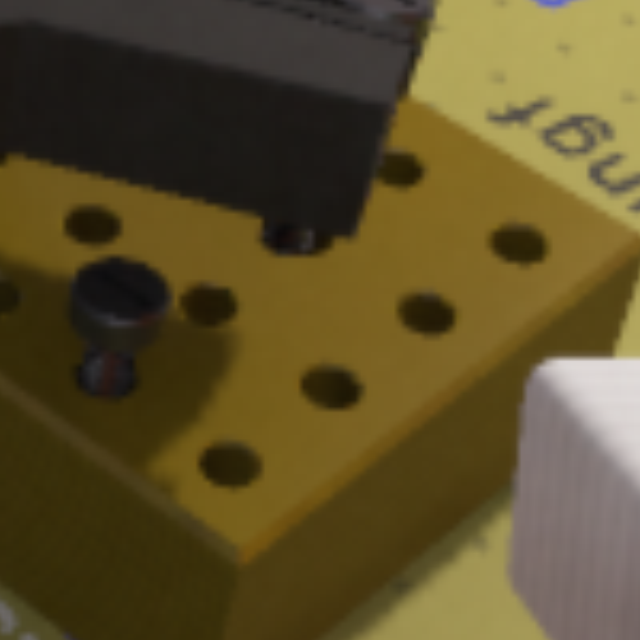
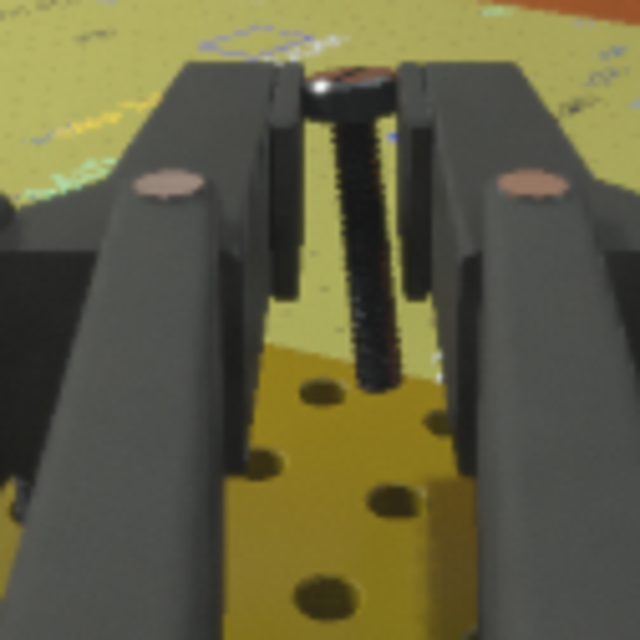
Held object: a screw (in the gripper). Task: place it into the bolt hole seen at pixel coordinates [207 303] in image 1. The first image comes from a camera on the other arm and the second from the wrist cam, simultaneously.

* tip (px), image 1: x=282, y=241
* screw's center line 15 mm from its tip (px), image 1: x=329, y=122
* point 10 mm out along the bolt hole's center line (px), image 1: x=222, y=230
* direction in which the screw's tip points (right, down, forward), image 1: [-0.14, 0.75, 0.64]
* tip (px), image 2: x=380, y=384
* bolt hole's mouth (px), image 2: x=397, y=500
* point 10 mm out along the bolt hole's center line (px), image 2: x=398, y=407
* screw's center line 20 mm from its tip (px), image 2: x=360, y=187
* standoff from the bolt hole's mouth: 9.2 mm
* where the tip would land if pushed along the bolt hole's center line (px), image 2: x=379, y=467
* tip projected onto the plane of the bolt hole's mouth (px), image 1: x=266, y=309
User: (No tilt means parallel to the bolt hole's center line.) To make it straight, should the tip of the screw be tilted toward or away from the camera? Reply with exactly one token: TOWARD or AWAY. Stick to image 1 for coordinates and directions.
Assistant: AWAY
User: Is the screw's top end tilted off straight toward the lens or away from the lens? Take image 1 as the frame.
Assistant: Away from the lens, 4.9 degrees.
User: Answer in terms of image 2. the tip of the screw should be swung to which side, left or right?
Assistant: left
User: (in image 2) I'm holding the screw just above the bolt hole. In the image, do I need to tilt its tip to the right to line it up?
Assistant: No
